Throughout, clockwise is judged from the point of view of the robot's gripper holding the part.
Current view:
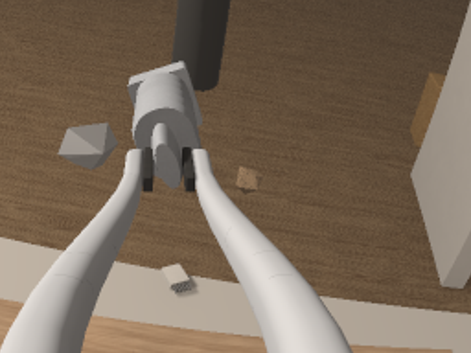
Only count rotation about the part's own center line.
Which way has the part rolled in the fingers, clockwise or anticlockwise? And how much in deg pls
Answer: 18° anticlockwise
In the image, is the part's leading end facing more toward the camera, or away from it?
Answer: away
